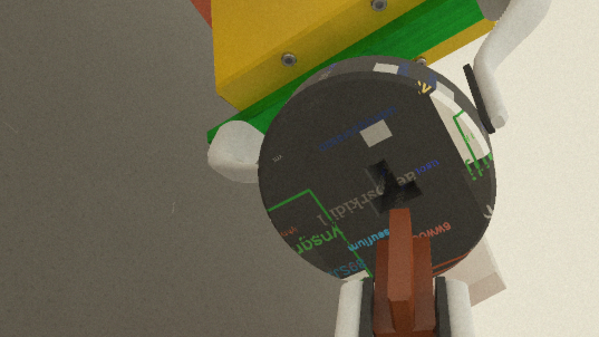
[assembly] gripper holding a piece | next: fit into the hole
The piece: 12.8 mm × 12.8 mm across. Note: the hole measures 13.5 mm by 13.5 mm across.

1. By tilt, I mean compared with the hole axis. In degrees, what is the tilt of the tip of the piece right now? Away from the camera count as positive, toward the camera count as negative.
-3°
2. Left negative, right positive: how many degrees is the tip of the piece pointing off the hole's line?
-5°
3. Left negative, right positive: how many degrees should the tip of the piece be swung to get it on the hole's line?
5°
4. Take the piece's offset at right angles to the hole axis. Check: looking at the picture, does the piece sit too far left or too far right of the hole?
Too far right
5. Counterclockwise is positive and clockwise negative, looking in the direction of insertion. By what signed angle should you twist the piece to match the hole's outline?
+24°
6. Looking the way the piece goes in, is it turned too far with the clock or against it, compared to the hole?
With it
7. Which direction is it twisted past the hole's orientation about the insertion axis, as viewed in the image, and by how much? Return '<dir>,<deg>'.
clockwise,24
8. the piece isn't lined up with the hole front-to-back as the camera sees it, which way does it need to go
forward, toward the camera
